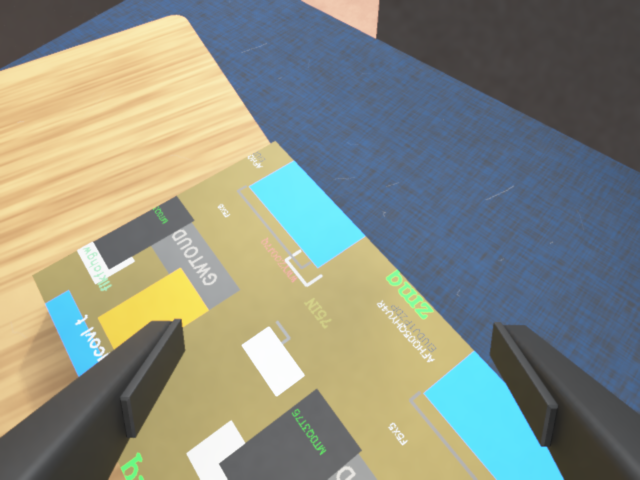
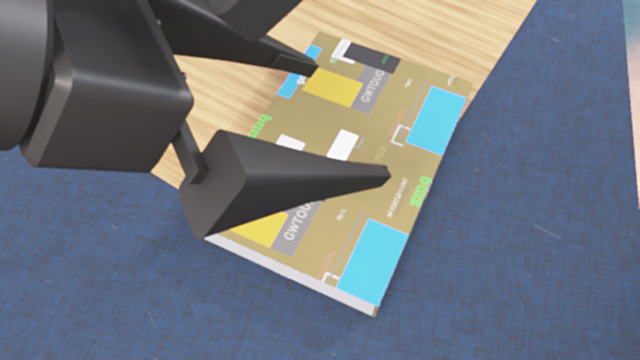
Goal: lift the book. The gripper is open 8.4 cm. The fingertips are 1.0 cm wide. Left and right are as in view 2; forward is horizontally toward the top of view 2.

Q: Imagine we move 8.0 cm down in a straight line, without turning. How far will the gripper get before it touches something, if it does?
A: About 6.9 cm
